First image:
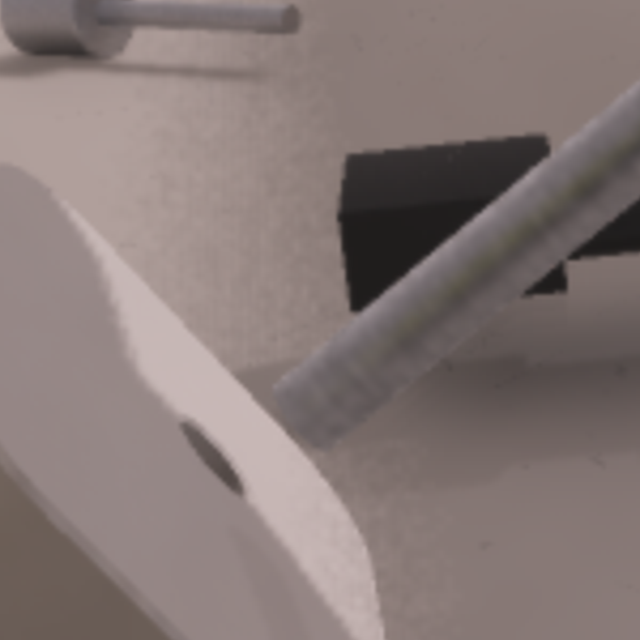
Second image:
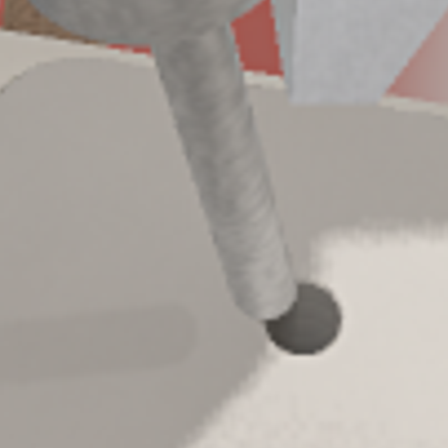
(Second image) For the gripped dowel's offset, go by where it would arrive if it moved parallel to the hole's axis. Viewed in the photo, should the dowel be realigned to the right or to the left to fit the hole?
Right

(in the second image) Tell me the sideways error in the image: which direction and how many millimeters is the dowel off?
Left, 2.9 mm

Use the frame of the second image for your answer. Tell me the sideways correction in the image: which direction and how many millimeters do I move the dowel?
Right, 2.9 mm

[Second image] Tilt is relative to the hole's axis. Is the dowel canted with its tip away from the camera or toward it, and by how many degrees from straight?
Tip toward the camera, 3°

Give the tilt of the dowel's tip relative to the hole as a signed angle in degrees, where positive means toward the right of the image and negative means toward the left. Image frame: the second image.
+6°

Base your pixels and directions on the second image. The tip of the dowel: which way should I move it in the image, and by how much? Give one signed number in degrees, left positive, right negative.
6°

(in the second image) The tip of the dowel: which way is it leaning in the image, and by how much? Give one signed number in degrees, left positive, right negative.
-6°
